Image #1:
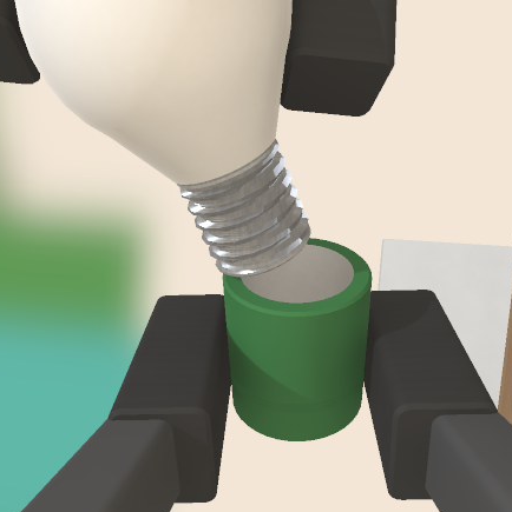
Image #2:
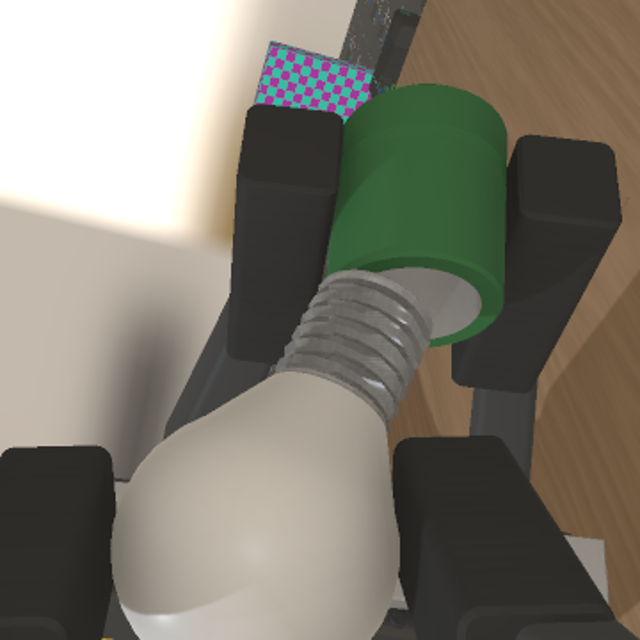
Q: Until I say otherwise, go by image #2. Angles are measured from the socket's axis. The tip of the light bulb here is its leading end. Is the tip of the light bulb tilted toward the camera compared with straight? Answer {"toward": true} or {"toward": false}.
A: {"toward": false}
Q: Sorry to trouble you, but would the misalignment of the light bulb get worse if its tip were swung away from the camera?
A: Yes
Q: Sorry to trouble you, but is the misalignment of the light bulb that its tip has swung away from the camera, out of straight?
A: Yes
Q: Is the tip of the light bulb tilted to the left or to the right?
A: The tip is tilted to the right.
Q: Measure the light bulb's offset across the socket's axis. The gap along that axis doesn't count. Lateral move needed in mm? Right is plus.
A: 3.9 mm
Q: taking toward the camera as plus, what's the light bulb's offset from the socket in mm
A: +2.9 mm
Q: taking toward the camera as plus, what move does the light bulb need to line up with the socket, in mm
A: -2.9 mm
